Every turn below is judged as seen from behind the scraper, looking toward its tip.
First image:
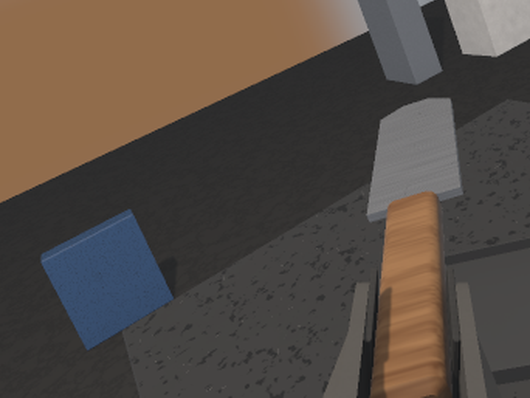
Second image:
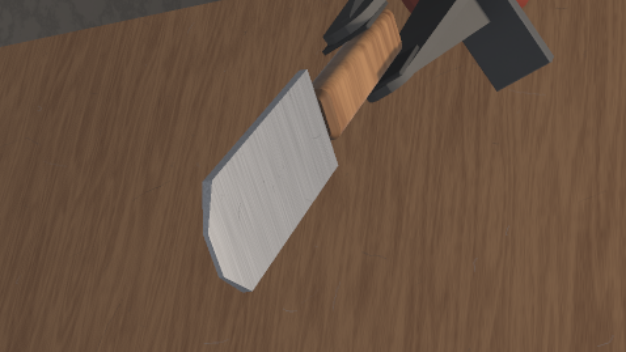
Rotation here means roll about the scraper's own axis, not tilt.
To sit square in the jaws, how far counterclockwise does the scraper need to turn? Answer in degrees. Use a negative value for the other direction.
-19
